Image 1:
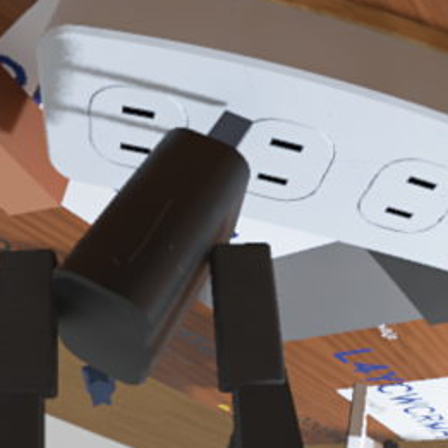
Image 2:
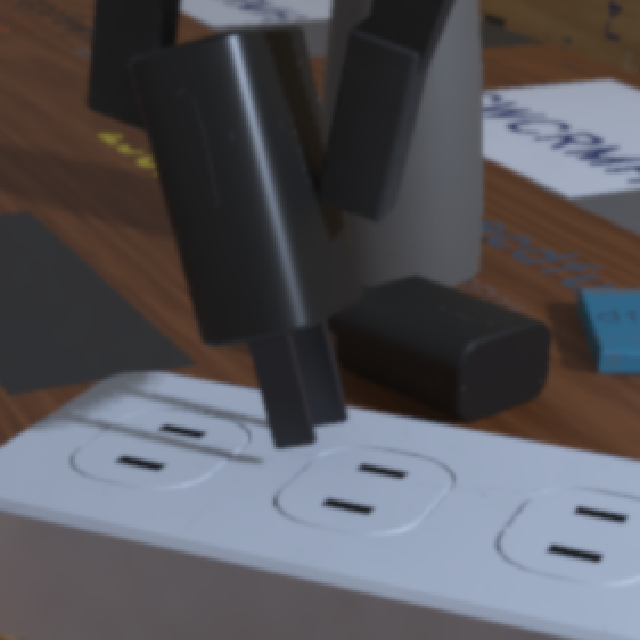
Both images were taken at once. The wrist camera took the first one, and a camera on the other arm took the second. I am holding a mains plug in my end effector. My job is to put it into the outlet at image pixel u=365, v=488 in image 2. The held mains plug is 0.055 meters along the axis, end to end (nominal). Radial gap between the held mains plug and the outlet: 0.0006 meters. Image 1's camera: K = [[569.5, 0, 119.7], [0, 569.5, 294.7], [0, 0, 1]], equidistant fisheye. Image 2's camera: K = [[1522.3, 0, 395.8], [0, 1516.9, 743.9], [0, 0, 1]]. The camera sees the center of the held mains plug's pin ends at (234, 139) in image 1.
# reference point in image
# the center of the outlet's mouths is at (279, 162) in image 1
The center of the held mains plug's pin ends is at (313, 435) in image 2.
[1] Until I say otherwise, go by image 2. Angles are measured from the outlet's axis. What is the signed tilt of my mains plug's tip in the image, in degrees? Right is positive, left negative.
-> 14°

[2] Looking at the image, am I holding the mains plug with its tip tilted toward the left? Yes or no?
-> No

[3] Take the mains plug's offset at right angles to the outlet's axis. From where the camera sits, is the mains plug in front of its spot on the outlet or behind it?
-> behind

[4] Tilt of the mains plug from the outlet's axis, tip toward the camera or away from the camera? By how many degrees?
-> 13 degrees toward

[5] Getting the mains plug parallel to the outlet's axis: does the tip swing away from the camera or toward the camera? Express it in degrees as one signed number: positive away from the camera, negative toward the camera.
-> +13

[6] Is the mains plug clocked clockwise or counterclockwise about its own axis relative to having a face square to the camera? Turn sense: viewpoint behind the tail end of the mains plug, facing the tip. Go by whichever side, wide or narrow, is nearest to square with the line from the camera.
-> clockwise
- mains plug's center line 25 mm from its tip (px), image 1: (182, 215)
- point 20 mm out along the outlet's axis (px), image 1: (272, 236)
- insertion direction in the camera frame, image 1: [0.22, -0.88, 0.41]
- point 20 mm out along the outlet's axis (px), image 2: (367, 354)
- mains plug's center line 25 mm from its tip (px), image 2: (271, 263)
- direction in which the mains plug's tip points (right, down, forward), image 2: [0.22, 0.90, 0.37]
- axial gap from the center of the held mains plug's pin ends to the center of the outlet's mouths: 3.0 mm
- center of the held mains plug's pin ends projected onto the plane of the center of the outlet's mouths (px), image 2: (313, 453)
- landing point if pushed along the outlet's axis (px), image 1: (235, 129)
